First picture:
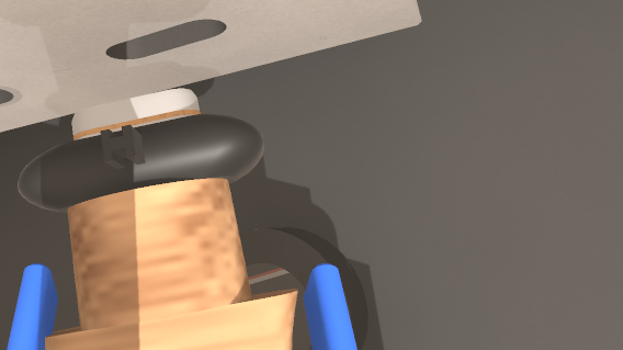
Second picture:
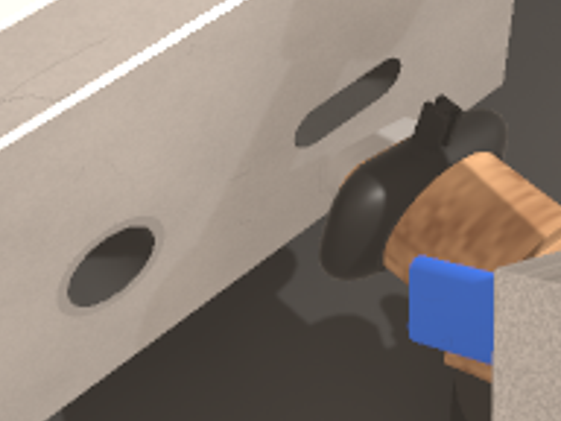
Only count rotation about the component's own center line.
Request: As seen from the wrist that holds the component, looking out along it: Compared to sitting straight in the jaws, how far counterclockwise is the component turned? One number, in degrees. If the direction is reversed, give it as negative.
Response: 9
